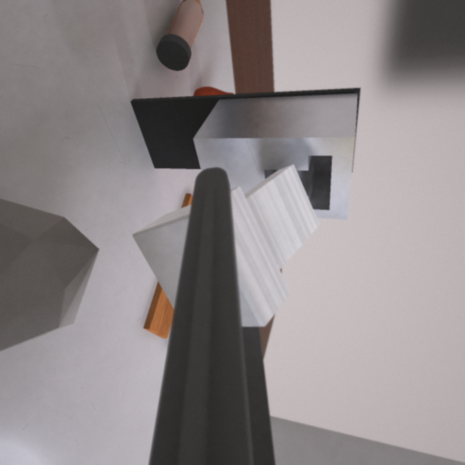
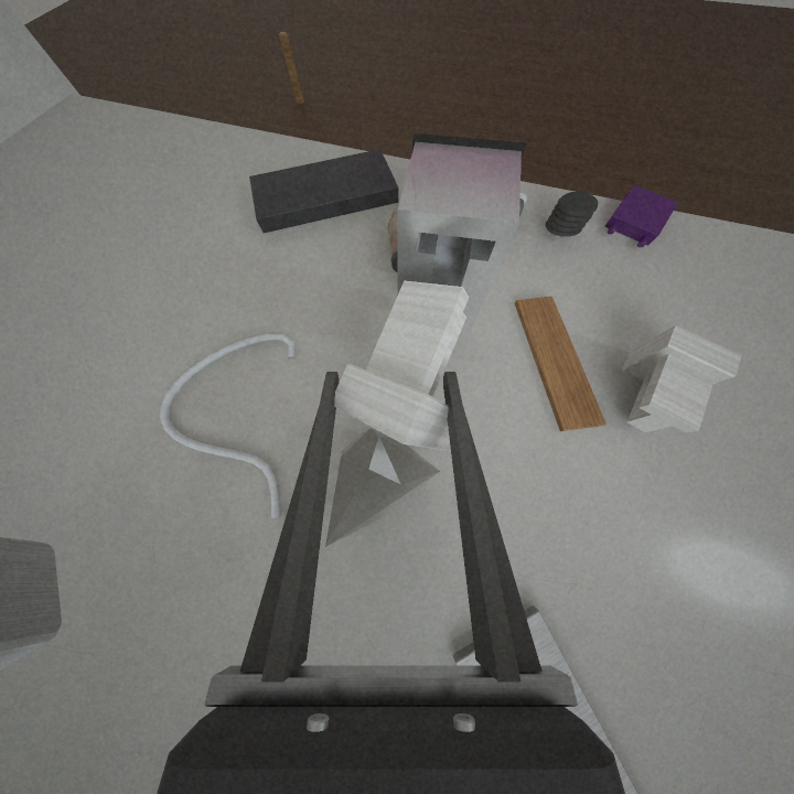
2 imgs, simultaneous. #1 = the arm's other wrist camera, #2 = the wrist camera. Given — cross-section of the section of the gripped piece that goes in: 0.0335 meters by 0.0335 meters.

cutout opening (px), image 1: [297, 183]
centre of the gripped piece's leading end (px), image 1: [279, 203]
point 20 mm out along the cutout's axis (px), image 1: [291, 206]
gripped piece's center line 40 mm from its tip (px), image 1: [238, 237]
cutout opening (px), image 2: [450, 266]
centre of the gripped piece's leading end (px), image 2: [444, 301]
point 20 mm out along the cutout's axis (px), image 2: [445, 296]
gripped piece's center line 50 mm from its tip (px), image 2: [407, 387]
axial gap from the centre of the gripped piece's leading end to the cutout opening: 17.8 mm
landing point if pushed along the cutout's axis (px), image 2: [447, 275]
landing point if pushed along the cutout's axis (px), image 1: [285, 183]

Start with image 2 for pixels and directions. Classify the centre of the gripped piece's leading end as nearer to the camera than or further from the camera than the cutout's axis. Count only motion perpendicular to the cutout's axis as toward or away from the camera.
further

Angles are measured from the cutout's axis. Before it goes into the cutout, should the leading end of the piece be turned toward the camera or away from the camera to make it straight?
away

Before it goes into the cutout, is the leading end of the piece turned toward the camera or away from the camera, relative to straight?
toward

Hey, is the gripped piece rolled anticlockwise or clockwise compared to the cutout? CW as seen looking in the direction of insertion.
anticlockwise

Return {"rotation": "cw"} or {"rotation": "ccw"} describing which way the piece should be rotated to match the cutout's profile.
{"rotation": "cw"}
